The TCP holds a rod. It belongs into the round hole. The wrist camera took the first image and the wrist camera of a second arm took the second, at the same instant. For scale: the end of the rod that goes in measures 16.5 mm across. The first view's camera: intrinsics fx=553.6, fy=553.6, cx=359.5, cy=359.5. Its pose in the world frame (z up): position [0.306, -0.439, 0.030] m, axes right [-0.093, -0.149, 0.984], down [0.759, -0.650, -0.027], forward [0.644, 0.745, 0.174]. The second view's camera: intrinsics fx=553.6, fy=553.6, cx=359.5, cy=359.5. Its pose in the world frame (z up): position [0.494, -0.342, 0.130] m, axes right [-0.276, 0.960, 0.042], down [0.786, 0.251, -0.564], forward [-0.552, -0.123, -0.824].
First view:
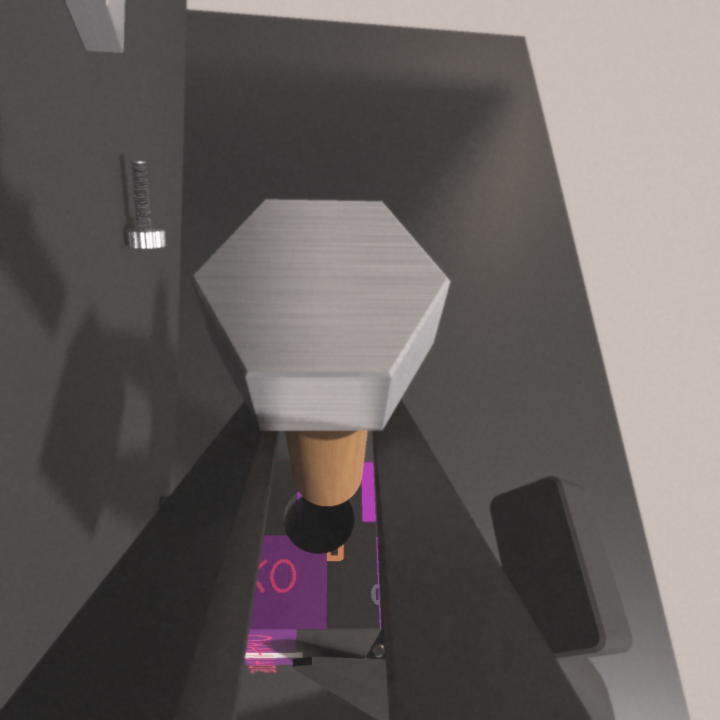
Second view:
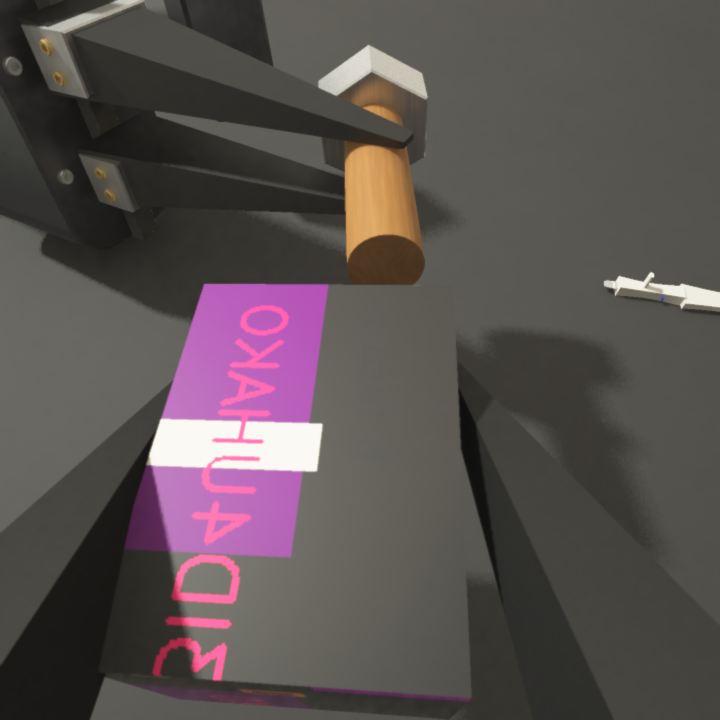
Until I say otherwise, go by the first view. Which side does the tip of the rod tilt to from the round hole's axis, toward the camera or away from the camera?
Away

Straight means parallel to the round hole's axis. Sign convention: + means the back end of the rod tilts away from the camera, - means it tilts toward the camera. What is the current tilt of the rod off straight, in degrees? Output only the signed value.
-6

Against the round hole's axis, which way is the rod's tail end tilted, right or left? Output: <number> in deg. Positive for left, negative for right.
3

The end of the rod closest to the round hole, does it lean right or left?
It leans right.

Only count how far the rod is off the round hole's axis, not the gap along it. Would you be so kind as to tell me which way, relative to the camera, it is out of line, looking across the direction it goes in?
Away from the camera

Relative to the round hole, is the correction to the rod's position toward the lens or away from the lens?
Toward the lens
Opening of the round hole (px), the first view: (319, 518)
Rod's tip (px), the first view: (327, 472)
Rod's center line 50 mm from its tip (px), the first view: (324, 364)
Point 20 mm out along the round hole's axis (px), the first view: (322, 485)
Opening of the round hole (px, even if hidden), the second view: (360, 337)
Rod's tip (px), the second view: (385, 266)
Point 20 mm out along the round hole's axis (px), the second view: (366, 265)
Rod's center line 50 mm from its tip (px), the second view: (374, 144)
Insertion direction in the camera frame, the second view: [-0.07, 0.81, -0.59]
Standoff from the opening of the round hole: 18.5 mm
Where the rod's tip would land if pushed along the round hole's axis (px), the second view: (382, 334)
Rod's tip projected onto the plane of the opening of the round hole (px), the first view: (324, 503)

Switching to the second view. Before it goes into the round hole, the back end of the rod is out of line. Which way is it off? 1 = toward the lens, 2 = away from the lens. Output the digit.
2
